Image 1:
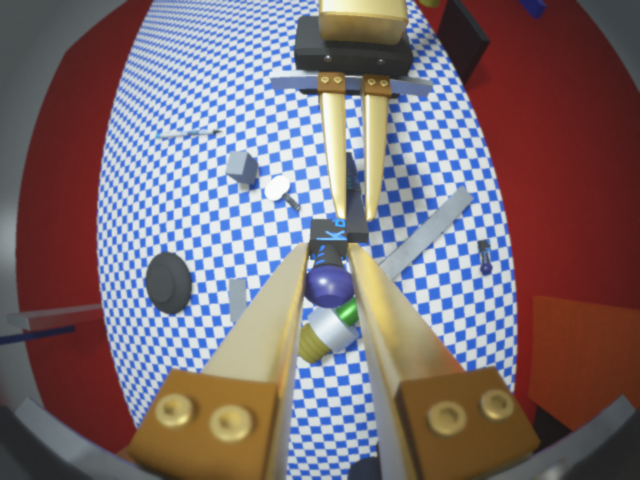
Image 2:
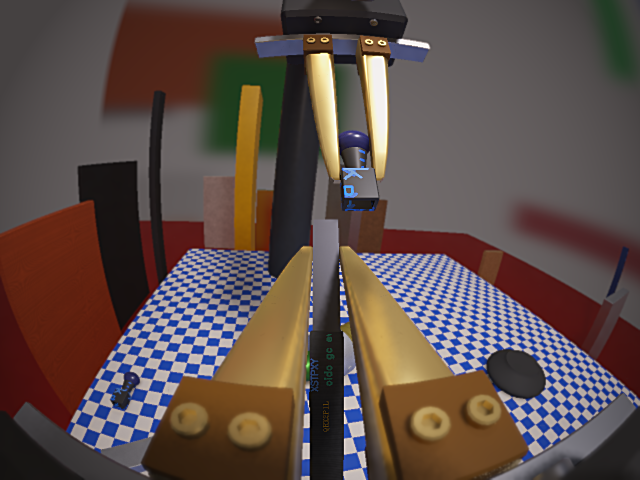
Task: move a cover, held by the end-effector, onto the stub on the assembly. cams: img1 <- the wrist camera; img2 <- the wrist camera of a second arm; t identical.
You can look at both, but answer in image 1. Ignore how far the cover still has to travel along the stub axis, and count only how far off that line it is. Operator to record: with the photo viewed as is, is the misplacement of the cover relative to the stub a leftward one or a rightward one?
Leftward
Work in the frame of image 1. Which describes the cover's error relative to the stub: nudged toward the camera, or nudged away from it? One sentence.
It's nudged toward the camera.
